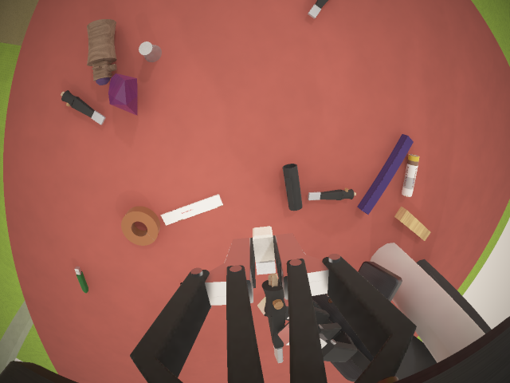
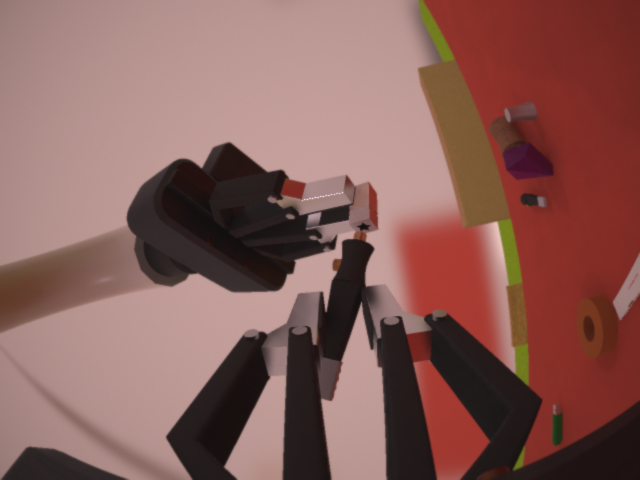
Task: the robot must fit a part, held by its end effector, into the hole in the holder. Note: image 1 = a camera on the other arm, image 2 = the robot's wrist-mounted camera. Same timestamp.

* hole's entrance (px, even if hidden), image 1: (265, 268)
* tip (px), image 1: (273, 274)
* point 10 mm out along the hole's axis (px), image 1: (267, 281)
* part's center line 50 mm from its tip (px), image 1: (277, 337)
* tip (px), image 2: (361, 233)
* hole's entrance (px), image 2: (363, 227)
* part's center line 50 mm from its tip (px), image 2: (333, 344)
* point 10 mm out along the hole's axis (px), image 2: (363, 245)
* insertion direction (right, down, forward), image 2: [0.09, -0.84, 0.54]
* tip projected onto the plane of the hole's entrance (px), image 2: (361, 222)
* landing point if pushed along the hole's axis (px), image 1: (272, 266)

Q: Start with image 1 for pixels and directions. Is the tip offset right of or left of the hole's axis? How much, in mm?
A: right, 3.6 mm

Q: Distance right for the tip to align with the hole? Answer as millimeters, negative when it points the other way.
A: -3.6

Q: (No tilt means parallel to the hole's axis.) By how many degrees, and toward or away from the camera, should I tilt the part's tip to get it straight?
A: 12 degrees, toward the camera.

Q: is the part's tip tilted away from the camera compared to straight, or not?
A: yes

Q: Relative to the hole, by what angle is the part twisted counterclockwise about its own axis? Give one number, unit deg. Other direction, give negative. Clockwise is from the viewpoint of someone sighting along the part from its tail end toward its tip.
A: -12

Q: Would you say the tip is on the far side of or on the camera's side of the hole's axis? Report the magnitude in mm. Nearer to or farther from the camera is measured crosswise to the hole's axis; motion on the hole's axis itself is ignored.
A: far side, 0.4 mm

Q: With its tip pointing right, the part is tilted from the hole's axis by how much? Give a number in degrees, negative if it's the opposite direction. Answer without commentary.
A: 1

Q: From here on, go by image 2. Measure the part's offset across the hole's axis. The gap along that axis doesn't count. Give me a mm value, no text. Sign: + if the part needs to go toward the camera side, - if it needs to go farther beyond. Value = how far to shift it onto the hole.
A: -3.4

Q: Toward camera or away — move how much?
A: 3.4 mm away from the camera.
